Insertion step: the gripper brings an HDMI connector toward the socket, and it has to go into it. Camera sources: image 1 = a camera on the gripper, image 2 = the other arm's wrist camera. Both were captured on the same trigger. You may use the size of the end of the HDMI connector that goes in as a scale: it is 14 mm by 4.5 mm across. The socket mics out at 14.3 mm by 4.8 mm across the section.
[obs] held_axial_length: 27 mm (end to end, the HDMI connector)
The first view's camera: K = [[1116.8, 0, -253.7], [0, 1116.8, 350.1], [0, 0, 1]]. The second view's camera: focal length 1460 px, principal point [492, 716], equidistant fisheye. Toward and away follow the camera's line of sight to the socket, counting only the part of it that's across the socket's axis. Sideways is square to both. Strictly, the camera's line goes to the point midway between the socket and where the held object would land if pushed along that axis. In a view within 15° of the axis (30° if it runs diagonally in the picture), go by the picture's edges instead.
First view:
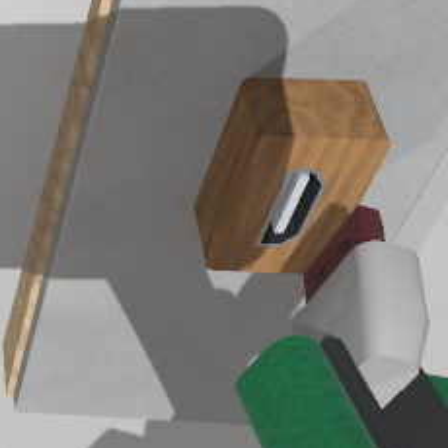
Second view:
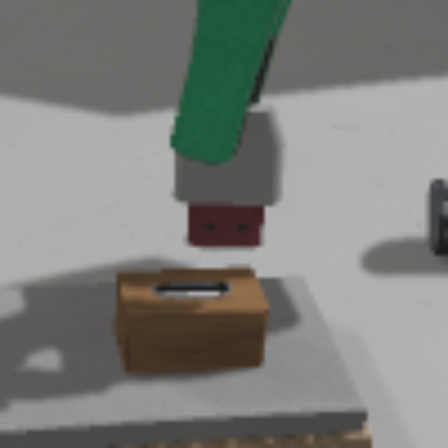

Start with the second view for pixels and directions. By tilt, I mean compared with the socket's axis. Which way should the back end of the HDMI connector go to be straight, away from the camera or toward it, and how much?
Toward the camera, 8 degrees.
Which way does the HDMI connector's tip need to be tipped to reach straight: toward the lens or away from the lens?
Away from the lens, by 8°.
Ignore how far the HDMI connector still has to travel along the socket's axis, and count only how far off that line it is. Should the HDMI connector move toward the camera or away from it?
away
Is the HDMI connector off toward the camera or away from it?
toward
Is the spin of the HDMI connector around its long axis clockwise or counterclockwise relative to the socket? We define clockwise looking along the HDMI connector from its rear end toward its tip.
Clockwise
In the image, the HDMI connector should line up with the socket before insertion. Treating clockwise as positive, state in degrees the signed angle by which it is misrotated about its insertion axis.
+9°
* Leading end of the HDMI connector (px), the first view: [345, 242]
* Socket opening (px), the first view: [292, 209]
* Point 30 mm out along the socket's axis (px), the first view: [340, 370]
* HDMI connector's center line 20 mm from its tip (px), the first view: [358, 354]
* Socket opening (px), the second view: [192, 290]
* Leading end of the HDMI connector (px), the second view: [224, 244]
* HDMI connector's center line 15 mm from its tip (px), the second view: [228, 168]
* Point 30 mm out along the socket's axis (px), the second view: [204, 147]
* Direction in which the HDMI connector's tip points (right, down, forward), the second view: [-0.13, 0.80, 0.58]
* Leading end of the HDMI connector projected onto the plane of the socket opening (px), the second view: [219, 297]
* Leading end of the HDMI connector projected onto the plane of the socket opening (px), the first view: [327, 186]
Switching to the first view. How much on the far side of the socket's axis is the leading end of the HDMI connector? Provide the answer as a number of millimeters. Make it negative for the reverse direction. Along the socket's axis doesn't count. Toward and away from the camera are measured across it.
-3
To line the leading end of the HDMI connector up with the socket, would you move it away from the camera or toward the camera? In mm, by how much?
Away, 3 mm
